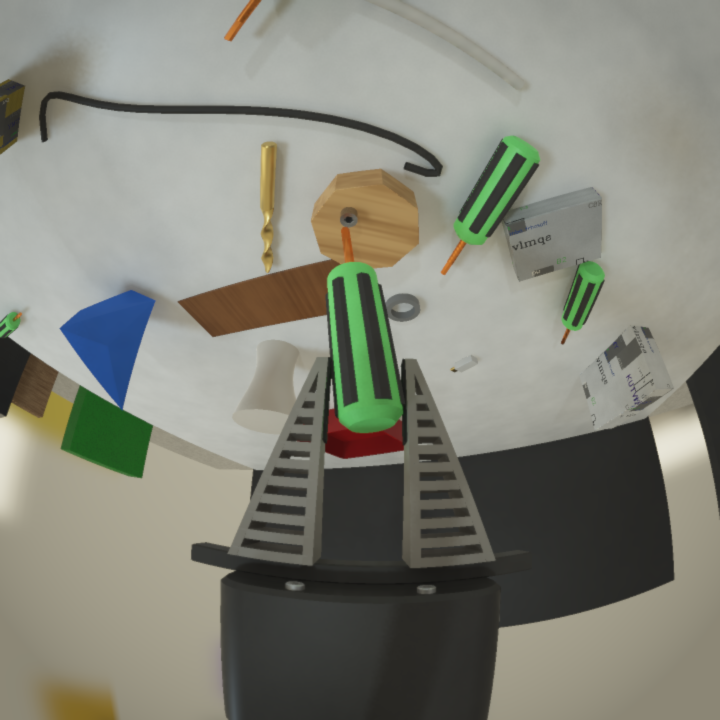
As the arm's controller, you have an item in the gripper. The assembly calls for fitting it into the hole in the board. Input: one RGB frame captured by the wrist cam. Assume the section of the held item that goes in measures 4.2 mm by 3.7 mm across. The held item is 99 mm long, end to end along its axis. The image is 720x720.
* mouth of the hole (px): (348, 220)
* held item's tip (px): (345, 229)
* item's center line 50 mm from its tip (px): (355, 306)
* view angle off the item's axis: 37.6°
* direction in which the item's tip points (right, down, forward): [-0.11, -0.87, 0.48]
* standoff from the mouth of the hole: 4.7 mm
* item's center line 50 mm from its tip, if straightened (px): (340, 304)
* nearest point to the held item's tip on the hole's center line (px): (348, 225)
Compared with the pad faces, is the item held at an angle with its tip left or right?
left
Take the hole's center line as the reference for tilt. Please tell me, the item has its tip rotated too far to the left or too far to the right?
Too far to the left.
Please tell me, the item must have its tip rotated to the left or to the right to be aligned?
To the right.
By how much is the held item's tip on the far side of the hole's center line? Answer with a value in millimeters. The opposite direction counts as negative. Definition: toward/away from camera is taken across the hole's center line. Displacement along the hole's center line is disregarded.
2.5
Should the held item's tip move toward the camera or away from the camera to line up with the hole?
toward
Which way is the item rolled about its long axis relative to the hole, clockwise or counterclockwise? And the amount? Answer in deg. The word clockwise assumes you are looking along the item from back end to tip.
Can't tell exactly from this view: probably between 5.0° counterclockwise and 39.0° counterclockwise. I'd look again from closer, or from another side.
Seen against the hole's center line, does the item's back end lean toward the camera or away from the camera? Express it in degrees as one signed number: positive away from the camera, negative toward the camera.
1.4
